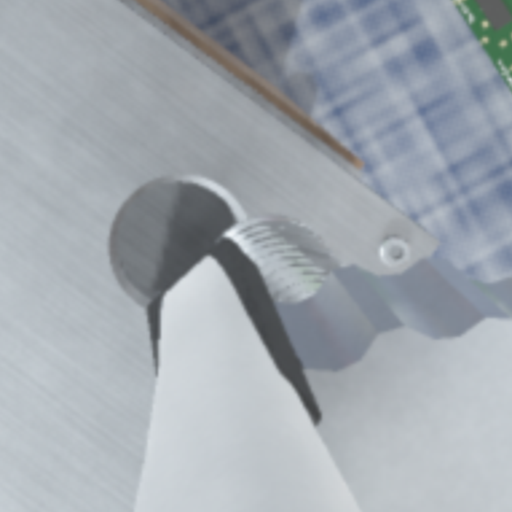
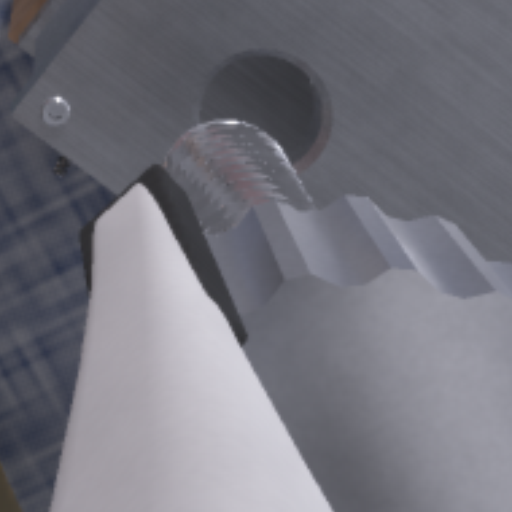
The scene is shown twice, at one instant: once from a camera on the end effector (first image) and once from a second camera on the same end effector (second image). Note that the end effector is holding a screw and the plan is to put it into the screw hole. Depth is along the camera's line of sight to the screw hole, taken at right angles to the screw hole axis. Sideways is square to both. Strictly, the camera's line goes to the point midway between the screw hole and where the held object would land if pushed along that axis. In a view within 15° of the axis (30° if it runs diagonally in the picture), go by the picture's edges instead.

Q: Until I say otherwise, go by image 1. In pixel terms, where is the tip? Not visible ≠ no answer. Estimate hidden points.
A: [268, 280]
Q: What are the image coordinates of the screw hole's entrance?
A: [180, 246]
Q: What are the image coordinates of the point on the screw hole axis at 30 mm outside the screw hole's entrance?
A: [206, 309]
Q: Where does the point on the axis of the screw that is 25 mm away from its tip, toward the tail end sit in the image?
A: [306, 345]
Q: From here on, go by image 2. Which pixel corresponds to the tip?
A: [224, 181]
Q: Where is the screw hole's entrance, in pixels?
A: [262, 117]
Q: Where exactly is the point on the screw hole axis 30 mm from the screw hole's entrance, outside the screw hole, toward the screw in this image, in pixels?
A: [298, 181]
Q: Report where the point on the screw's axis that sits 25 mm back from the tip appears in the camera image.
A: [252, 251]
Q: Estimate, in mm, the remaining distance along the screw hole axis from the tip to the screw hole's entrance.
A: 24.5 mm
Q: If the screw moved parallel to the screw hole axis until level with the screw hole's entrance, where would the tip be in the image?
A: [204, 128]
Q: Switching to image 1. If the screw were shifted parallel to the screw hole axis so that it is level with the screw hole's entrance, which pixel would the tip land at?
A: [239, 232]
